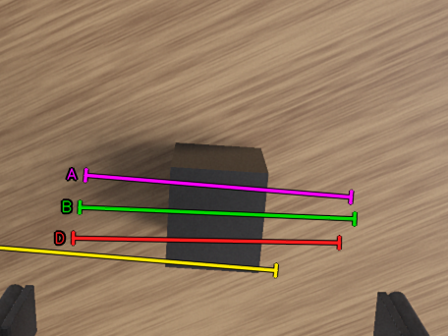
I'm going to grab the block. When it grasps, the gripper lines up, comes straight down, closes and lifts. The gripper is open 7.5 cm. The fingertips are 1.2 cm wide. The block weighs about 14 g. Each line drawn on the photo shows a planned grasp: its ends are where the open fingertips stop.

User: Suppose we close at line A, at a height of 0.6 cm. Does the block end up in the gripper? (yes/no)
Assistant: yes
